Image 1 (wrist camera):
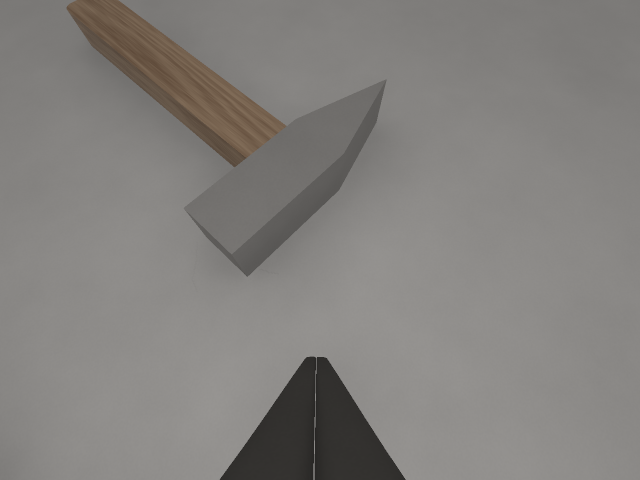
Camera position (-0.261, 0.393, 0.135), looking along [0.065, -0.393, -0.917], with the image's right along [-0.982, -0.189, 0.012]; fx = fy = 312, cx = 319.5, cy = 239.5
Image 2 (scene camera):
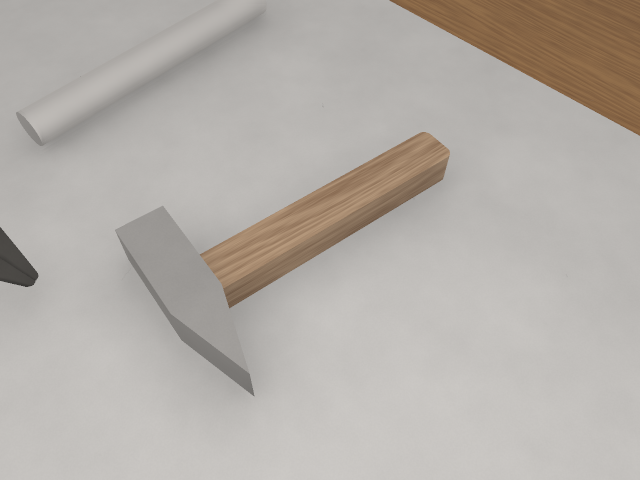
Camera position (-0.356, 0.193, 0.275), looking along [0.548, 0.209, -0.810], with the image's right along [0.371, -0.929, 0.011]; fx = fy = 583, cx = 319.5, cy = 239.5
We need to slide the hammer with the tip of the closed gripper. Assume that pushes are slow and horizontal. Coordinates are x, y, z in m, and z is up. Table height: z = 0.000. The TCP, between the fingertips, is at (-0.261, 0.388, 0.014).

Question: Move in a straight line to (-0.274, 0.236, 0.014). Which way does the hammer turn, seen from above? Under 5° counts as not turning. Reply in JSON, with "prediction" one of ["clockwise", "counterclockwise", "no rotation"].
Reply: {"prediction": "no rotation"}

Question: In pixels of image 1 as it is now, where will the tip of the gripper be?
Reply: (393, 74)
